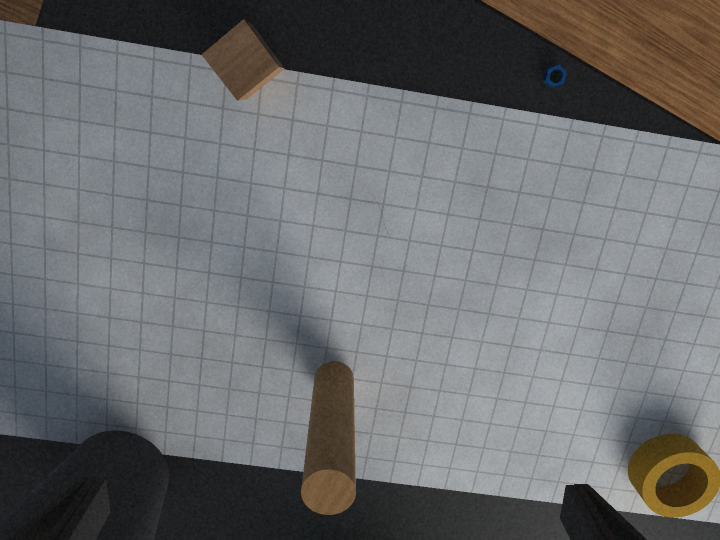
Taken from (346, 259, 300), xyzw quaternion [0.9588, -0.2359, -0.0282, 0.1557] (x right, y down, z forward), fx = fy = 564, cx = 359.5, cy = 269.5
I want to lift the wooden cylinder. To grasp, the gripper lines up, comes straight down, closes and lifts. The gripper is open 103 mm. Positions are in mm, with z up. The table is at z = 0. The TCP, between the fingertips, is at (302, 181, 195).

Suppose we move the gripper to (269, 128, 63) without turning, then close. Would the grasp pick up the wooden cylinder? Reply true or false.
false
